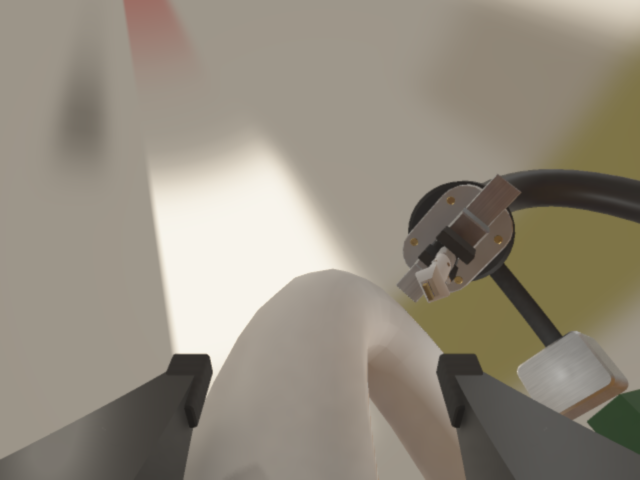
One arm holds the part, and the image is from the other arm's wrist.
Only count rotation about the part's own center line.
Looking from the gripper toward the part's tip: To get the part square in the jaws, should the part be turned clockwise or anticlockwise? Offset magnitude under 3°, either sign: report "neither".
clockwise
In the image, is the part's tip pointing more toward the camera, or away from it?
toward
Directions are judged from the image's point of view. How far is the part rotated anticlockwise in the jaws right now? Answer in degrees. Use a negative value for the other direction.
-25
